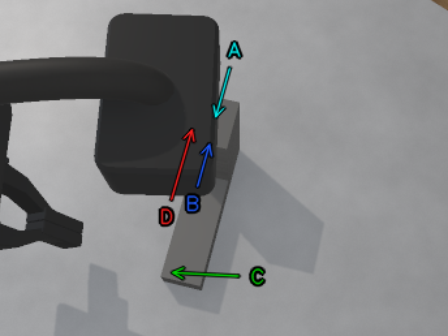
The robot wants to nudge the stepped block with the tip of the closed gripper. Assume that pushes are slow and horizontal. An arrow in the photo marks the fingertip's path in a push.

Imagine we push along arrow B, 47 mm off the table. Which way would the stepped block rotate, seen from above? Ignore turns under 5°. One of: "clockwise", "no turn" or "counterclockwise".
no turn

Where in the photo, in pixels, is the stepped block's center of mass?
(207, 177)

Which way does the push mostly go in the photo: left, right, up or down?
up

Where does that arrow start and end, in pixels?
From (197, 186) to (209, 144)
